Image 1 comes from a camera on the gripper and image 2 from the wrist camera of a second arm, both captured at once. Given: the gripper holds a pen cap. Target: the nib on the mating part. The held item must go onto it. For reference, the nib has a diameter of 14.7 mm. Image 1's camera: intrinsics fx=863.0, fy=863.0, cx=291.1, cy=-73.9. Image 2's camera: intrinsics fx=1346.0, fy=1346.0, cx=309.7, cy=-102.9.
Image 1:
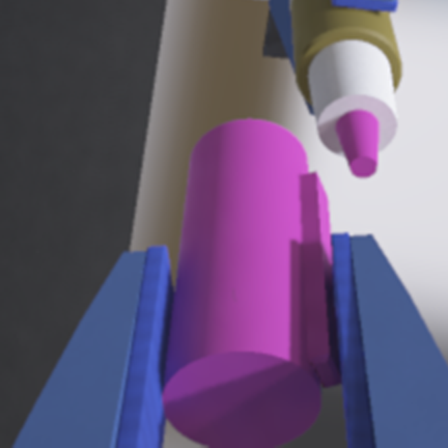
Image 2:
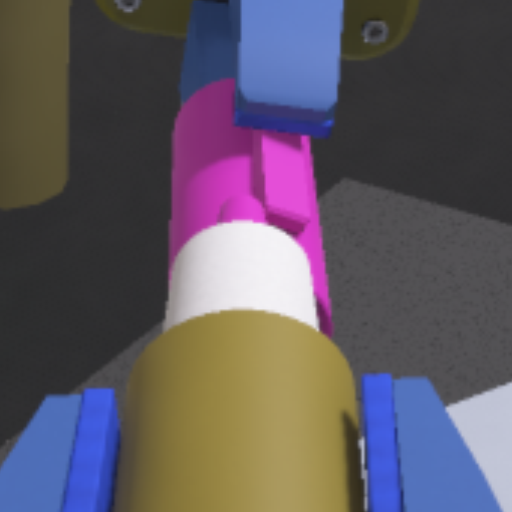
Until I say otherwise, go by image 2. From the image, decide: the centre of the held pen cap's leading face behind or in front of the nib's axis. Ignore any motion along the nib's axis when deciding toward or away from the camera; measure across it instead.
behind
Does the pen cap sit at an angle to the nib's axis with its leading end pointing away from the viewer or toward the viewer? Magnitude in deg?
0°
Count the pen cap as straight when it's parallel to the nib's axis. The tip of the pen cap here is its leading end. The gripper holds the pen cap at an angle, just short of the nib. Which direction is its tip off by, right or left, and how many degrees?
Right, 2 degrees
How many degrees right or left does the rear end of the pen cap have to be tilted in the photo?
2° right.
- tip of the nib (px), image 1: (363, 167)
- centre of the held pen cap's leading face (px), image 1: (249, 164)
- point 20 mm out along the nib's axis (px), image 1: (379, 271)
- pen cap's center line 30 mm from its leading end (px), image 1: (244, 341)
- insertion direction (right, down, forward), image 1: [-0.03, -0.44, 0.90]
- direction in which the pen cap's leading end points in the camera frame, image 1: [-0.02, -0.46, 0.89]
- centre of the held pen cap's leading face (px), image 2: (250, 336)
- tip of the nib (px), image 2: (241, 212)
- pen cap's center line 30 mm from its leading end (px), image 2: (242, 169)
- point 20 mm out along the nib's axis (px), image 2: (242, 101)
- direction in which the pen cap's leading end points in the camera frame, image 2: [0.07, 0.42, -0.91]
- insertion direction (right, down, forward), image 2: [0.04, 0.42, -0.90]
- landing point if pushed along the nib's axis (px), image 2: (250, 345)
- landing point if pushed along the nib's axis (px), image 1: (249, 158)
